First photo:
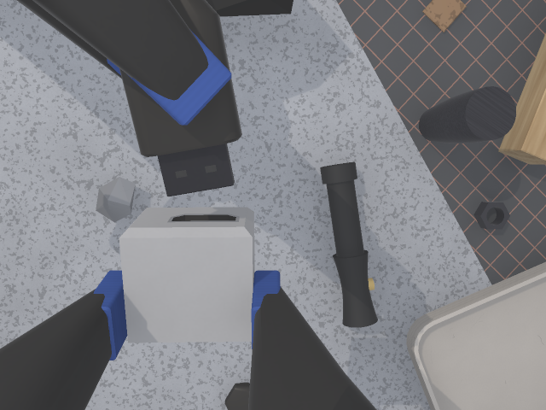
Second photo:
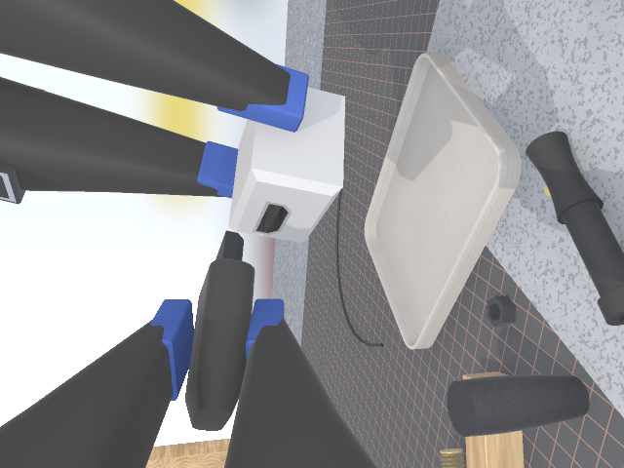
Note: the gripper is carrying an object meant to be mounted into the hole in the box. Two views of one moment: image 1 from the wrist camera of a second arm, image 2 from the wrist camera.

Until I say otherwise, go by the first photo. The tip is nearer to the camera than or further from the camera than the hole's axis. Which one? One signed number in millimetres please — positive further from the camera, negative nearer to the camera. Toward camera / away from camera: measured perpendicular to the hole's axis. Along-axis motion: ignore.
-9.2
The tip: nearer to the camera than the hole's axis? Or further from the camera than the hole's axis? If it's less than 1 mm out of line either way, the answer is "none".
Nearer
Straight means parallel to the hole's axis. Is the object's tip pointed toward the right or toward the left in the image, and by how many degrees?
Toward the right, 10°
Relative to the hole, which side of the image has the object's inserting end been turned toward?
Right
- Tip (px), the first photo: (202, 189)
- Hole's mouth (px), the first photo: (204, 218)
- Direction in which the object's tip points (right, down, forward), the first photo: [0.17, 0.95, 0.26]
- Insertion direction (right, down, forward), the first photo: [0.00, 0.97, 0.25]
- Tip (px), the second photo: (229, 249)
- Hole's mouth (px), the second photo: (272, 219)
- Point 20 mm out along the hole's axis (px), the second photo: (265, 299)
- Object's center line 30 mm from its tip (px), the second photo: (216, 374)
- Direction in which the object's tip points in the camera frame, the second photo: [0.00, -0.81, 0.59]
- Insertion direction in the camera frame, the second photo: [0.05, -0.89, 0.45]
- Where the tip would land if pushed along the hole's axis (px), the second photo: (233, 214)
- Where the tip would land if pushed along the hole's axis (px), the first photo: (203, 229)
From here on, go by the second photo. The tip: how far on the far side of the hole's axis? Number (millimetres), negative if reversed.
-0.6
